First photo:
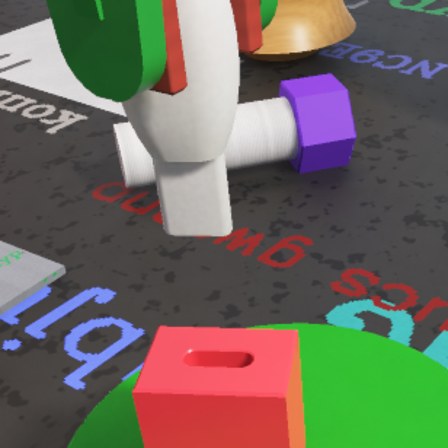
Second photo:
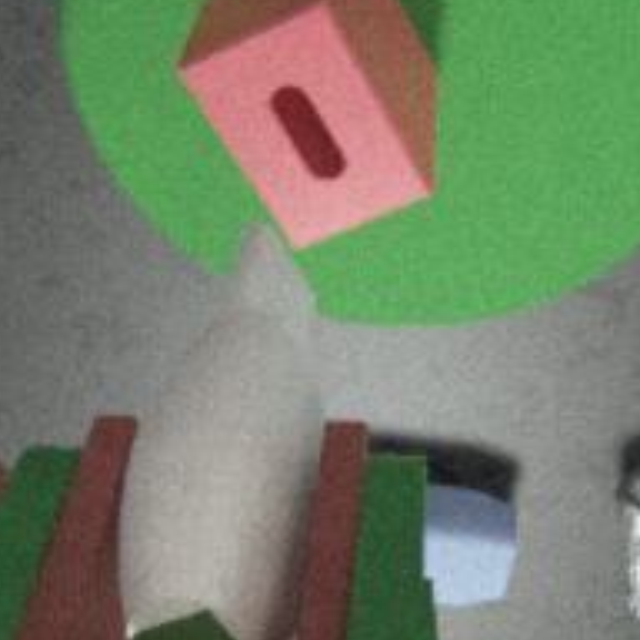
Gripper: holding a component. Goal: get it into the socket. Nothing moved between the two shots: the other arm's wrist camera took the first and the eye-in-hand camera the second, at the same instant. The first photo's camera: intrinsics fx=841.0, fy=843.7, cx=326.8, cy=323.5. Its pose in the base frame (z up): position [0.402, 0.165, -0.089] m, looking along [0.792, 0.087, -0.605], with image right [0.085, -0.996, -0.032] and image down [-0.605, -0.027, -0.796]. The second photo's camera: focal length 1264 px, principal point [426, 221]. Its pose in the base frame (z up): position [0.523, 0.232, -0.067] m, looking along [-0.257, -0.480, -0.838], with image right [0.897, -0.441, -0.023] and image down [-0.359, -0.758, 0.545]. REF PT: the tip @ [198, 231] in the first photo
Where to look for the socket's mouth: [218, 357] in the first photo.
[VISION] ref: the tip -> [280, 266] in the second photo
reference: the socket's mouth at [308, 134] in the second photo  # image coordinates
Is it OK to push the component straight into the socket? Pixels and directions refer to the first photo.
Yes. It's lined up and straight, so slide it straight in.
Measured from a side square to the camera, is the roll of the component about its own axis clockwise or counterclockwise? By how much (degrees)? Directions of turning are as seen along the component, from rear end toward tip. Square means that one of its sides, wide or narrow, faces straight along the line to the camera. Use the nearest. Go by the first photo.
15.9° clockwise
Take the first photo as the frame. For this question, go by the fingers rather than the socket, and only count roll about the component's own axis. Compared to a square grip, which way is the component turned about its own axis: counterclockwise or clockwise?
Counterclockwise
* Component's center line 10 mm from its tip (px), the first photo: [188, 156]
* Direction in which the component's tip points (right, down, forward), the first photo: [0.03, 0.80, 0.60]
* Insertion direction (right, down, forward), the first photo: [0.03, 0.80, 0.60]
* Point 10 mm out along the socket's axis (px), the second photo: [295, 196]
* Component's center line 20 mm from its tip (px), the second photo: [240, 460]
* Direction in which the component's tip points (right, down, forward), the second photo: [0.02, -0.55, 0.84]
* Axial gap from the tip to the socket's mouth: 20 mm
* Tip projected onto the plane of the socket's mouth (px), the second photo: [308, 131]
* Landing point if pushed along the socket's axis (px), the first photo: [216, 357]
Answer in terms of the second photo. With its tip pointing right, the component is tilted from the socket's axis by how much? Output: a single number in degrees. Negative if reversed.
-0.1
